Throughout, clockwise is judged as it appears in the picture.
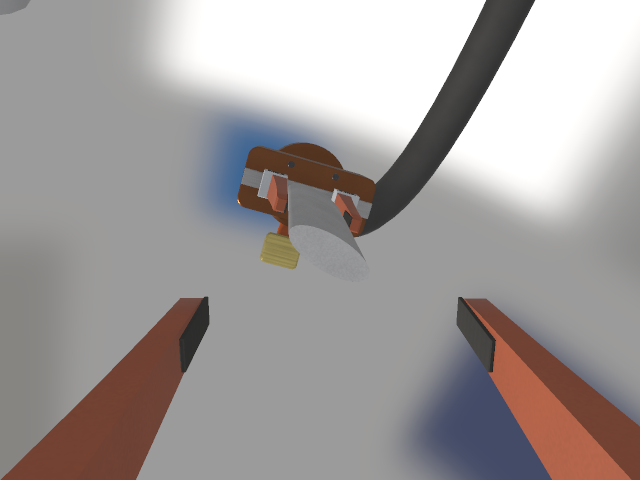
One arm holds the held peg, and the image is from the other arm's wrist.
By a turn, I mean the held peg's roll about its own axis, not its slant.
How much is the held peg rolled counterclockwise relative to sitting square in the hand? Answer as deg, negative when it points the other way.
-17
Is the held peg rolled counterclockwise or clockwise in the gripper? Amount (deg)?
17° clockwise
